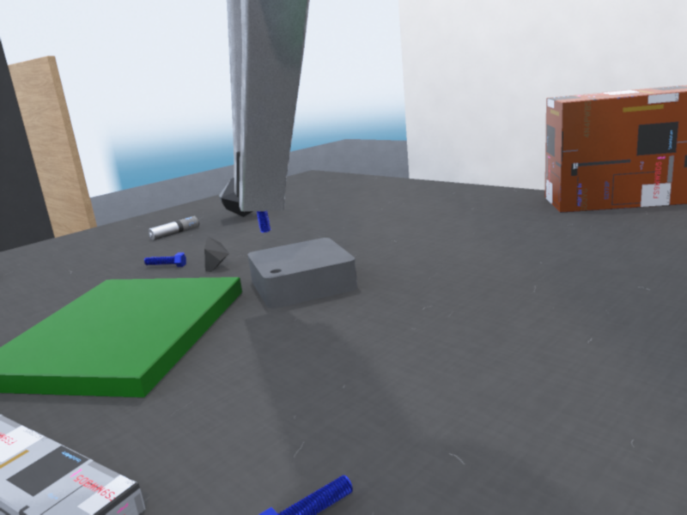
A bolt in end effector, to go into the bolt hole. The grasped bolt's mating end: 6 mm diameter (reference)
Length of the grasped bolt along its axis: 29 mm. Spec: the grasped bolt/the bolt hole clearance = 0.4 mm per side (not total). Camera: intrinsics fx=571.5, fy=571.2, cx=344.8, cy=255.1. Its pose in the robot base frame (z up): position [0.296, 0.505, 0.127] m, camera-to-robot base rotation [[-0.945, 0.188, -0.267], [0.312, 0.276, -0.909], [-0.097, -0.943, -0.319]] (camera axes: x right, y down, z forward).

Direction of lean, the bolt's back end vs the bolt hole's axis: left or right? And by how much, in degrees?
2° left

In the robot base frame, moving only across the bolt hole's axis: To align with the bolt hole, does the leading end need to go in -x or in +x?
-x

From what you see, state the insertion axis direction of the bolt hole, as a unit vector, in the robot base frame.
[0.00, 0.00, -1.00]

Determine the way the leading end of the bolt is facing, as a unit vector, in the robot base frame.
[-0.06, -0.16, -0.99]

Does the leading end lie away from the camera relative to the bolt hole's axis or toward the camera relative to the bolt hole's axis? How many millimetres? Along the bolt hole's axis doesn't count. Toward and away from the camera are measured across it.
2.0 mm toward

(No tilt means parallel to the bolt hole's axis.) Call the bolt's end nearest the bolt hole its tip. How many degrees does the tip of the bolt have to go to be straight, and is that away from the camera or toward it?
9°, toward the camera

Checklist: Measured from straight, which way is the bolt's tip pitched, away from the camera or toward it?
The tip is pitched 9° away from the camera.
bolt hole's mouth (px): x=275, y=271
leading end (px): x=265, y=230
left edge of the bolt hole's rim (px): x=269, y=272
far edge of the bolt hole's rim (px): x=275, y=269
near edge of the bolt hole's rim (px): x=276, y=273
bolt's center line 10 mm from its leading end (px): x=262, y=214
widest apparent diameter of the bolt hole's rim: 12 px
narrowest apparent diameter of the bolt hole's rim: 4 px
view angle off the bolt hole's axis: 71°
